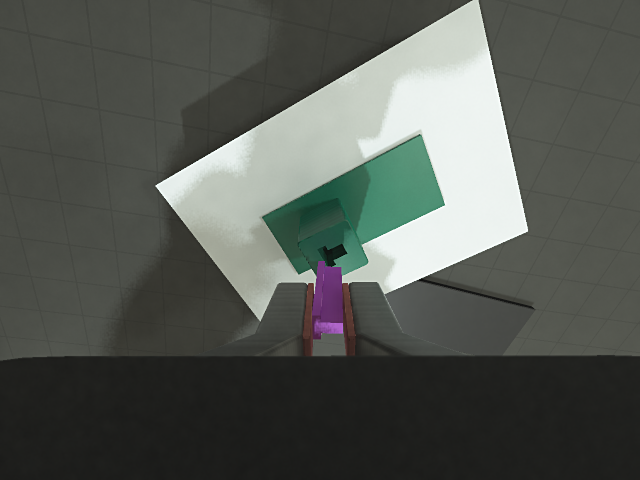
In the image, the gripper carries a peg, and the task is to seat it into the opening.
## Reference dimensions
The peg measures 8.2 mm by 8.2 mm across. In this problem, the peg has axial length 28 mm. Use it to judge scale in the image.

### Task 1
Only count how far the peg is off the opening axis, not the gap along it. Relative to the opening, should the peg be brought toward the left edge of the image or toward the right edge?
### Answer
It should be brought toward the right edge.
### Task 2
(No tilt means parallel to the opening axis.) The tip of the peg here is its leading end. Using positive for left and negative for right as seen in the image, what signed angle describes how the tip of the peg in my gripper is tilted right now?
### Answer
-6°
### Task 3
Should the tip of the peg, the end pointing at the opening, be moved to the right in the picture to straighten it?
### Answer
No
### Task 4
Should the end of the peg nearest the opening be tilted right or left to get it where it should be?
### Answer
left
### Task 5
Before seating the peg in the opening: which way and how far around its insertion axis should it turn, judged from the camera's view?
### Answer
counterclockwise 26°
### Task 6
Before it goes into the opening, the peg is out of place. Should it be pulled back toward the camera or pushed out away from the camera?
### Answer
Pulled back
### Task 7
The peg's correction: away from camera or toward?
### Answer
Toward the camera.
